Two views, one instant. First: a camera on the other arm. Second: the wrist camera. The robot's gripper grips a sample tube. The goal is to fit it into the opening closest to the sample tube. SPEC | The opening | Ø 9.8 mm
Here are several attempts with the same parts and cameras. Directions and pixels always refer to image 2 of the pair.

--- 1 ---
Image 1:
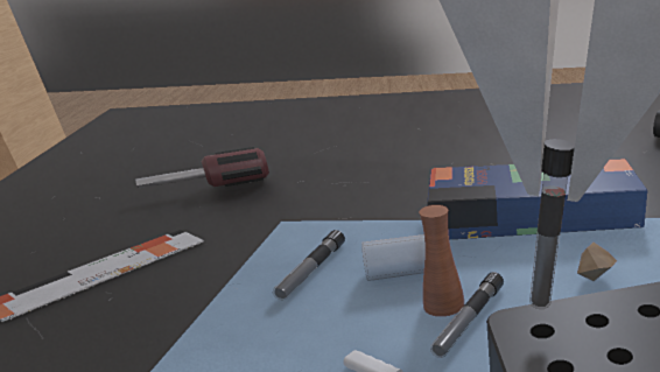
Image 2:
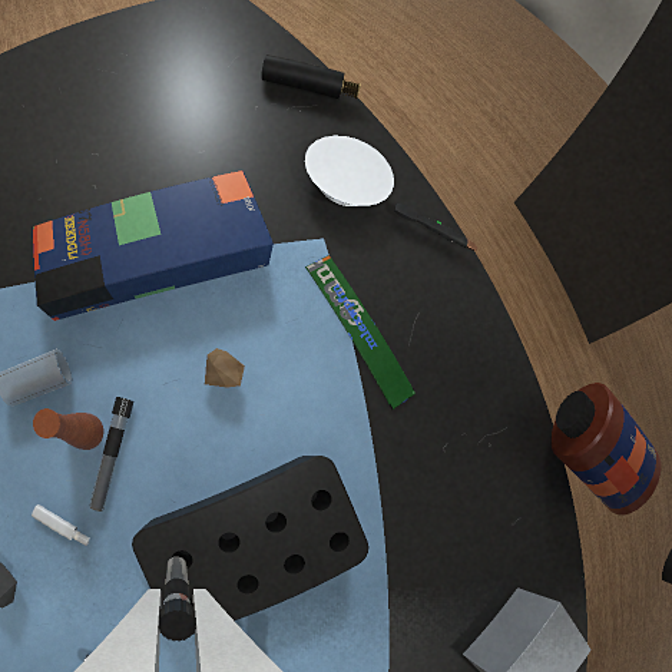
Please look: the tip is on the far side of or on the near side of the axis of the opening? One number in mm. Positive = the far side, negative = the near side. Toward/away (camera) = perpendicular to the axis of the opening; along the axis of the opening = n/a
-0.8
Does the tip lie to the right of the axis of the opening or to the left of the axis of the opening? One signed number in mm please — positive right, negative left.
-1.4
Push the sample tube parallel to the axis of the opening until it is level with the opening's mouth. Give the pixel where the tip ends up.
[179, 557]

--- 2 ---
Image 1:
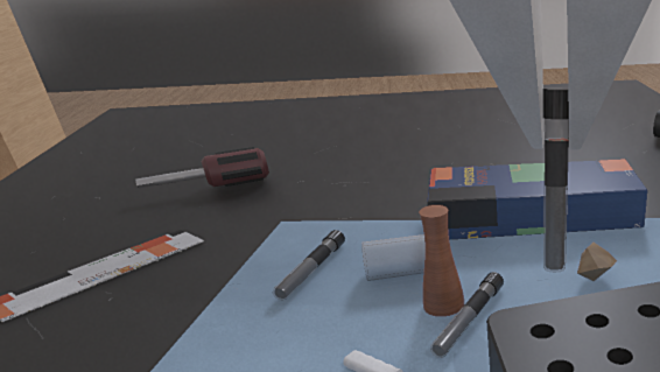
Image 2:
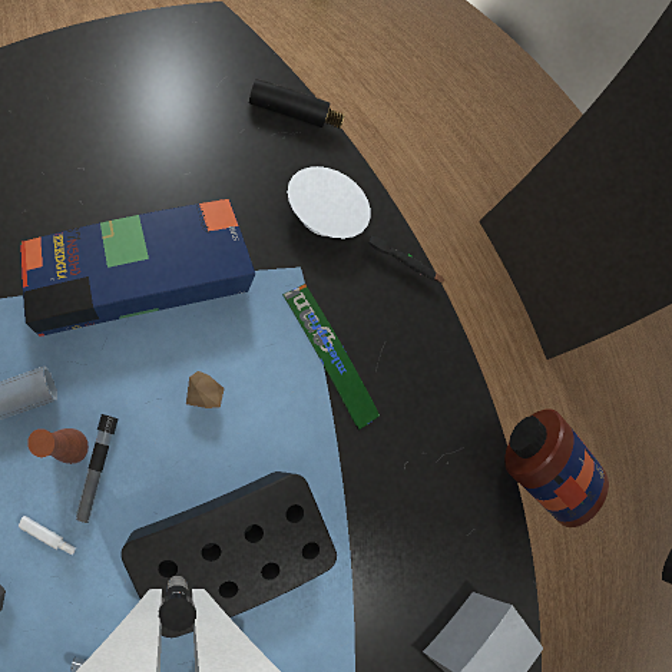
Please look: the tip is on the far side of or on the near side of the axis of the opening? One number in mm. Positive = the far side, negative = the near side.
-1.4
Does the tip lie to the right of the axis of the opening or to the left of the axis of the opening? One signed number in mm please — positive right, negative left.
4.5
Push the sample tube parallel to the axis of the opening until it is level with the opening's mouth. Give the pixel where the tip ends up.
[177, 566]
